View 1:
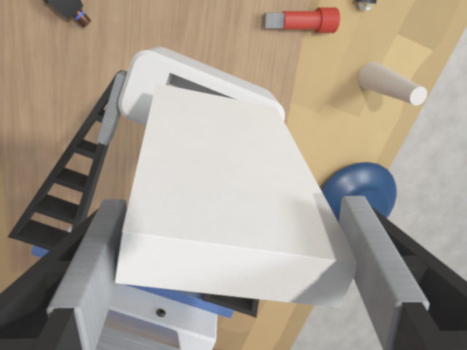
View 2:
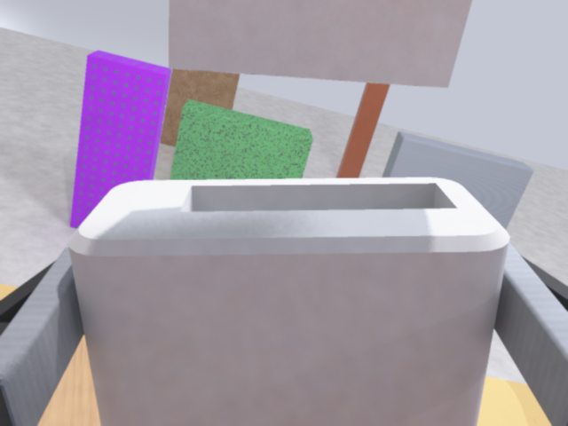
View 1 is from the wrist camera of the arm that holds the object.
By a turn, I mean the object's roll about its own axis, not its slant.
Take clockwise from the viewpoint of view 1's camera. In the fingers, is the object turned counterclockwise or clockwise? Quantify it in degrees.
Clockwise, 13.5 degrees
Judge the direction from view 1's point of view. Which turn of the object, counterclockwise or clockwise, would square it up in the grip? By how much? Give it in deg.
Counterclockwise, 13.5 degrees
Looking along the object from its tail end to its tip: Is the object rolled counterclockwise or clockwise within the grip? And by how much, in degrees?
Clockwise, 13.5 degrees
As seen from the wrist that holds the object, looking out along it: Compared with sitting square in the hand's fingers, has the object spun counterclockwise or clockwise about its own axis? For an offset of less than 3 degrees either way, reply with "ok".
Clockwise
